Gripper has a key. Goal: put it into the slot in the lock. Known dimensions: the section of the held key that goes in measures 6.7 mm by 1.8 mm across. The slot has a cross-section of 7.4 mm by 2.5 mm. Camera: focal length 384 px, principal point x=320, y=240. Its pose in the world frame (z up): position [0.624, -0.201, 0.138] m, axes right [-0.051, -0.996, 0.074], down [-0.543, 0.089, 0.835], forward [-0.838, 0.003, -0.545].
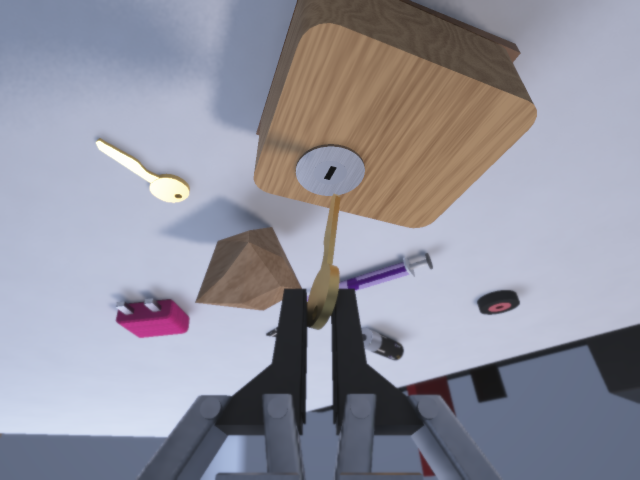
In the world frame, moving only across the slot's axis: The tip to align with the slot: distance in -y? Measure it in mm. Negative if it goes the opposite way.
-2
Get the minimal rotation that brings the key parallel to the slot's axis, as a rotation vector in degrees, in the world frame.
[7, -2, 0]
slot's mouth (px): x=330, y=173
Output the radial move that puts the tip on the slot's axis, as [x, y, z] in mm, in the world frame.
[-4.4, 1.6, 0.0]
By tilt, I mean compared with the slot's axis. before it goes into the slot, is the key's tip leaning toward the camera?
no
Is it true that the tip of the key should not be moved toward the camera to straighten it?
No
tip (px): x=335, y=195
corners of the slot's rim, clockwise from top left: x=330, y=165, x=337, y=167, x=329, y=180, x=323, y=178
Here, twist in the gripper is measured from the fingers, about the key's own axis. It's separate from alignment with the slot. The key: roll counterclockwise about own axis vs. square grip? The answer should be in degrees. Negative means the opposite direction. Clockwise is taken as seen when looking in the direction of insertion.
-21
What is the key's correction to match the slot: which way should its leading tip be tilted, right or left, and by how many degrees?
Left, 7 degrees
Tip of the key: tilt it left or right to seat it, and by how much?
Left by 7°
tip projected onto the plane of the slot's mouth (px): x=334, y=164
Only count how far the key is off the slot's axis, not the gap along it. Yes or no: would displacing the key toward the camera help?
No
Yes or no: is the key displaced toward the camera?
Yes
